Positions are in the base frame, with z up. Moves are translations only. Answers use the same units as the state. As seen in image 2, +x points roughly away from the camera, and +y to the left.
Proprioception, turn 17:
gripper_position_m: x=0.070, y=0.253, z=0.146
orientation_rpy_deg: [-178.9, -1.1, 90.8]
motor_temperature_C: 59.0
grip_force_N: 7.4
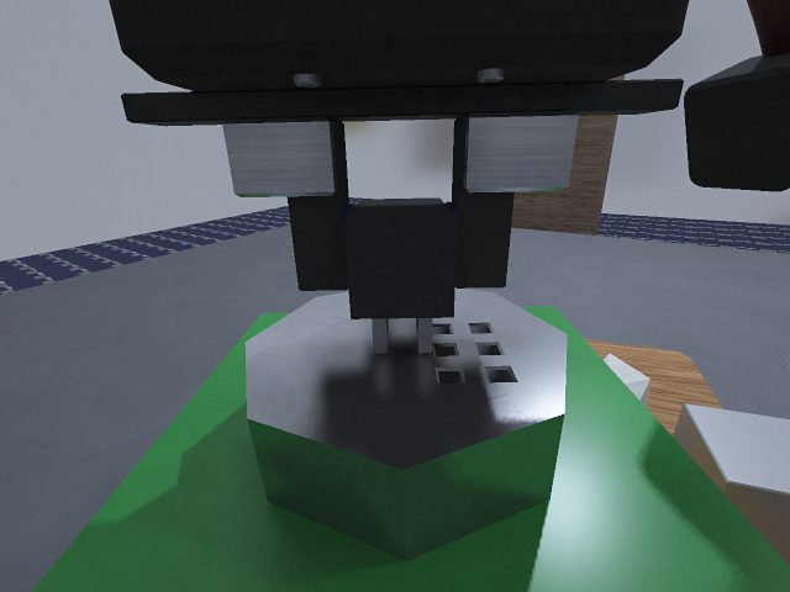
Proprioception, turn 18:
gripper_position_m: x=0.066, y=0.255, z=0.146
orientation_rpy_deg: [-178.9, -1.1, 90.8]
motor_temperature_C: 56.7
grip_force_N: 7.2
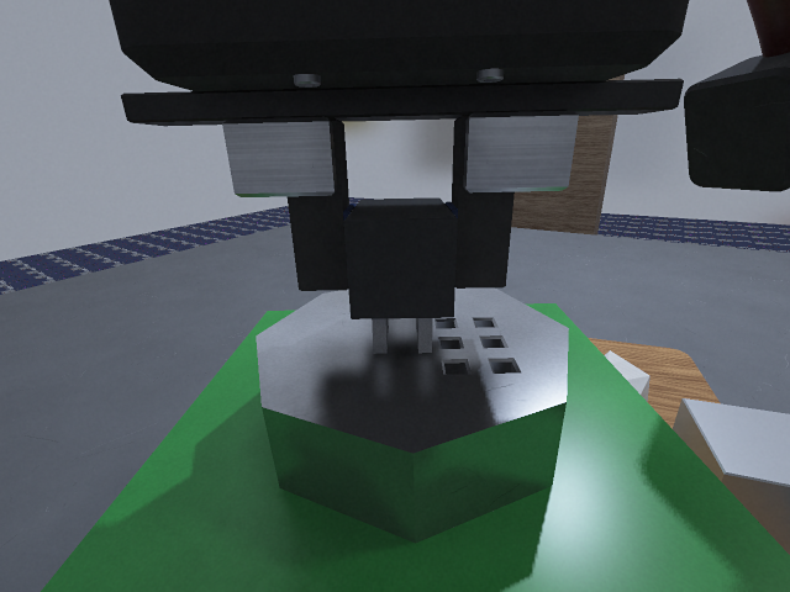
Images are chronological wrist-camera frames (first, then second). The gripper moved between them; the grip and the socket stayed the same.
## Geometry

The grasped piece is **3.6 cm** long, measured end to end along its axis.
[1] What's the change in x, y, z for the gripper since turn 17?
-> x=-0.004, y=0.002, z=0.000

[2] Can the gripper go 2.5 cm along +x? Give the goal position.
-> x=0.091, y=0.255, z=0.146

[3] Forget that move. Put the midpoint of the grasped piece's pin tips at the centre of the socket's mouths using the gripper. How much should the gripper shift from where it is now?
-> x=-0.007, y=-0.020, z=-0.001
